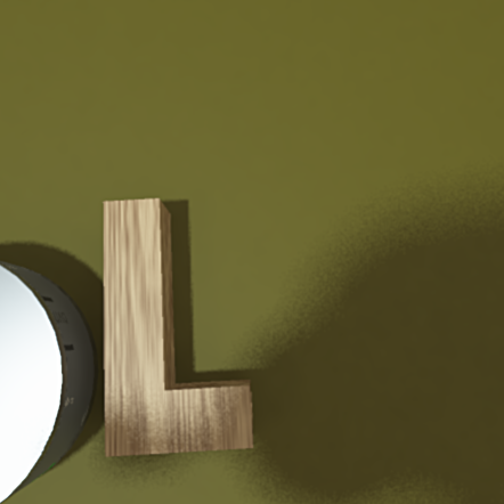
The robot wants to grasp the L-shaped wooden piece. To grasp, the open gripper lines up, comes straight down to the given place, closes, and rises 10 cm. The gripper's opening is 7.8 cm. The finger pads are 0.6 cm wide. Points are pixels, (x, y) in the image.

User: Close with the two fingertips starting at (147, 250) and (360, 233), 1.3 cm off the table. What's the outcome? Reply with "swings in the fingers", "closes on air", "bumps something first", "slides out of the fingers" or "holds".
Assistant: bumps something first
